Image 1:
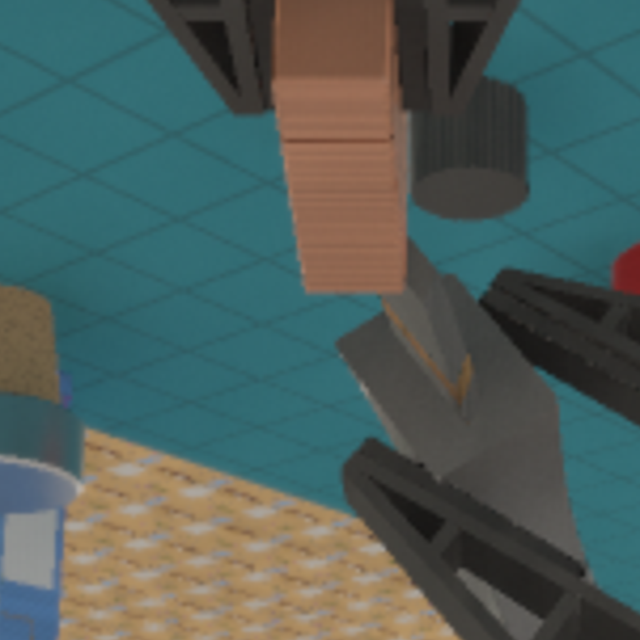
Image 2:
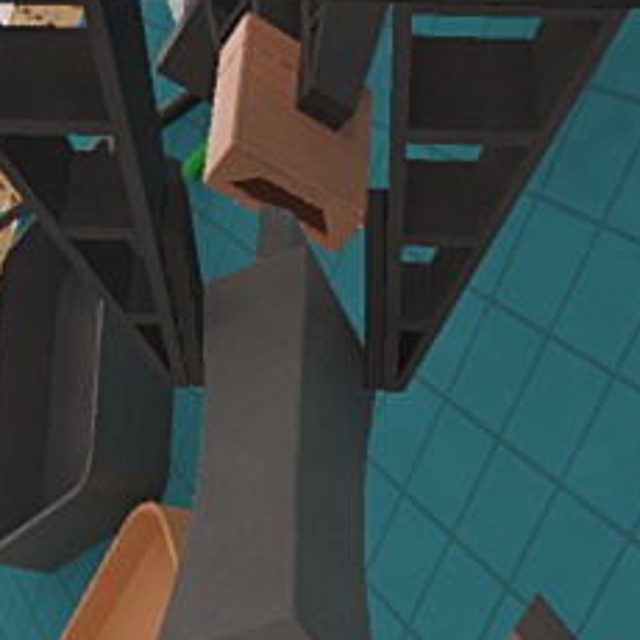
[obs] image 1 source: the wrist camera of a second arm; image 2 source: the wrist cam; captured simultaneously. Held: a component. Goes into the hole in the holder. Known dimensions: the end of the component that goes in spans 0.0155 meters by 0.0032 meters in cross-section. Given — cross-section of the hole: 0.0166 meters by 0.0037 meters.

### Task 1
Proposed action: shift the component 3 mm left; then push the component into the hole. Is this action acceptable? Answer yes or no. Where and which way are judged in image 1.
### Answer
No. Swing the component's back end 10° left and 6° to the far side, pivoting on its tip. Twist it 32° counterclockwise, as seen from its back end. Then make that move, and push it straight in.
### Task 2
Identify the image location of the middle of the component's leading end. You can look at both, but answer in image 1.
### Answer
(398, 248)
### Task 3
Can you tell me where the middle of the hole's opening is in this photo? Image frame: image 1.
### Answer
(359, 191)
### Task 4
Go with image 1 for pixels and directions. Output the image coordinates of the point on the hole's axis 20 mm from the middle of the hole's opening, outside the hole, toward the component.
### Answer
(372, 313)
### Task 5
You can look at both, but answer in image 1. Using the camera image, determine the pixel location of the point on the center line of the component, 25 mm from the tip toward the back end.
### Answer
(453, 397)
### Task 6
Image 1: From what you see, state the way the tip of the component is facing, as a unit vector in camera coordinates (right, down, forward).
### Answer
[-0.19, -0.52, -0.83]
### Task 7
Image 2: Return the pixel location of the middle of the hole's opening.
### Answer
(286, 203)
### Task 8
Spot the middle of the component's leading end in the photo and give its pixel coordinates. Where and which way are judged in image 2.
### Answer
(297, 243)
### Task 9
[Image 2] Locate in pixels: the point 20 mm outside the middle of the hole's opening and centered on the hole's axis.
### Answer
(276, 310)
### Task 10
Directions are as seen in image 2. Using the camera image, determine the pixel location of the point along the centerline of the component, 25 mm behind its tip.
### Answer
(291, 358)
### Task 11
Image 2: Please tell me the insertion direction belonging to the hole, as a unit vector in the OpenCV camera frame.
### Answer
[0.03, -0.88, 0.47]
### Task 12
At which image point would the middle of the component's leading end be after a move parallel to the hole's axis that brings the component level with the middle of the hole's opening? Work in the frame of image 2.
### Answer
(301, 192)
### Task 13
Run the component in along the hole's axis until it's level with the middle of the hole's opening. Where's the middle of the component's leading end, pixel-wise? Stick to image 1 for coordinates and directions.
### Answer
(393, 184)
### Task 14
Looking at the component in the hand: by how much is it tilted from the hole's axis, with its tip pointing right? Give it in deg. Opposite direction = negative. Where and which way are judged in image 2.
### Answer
-1
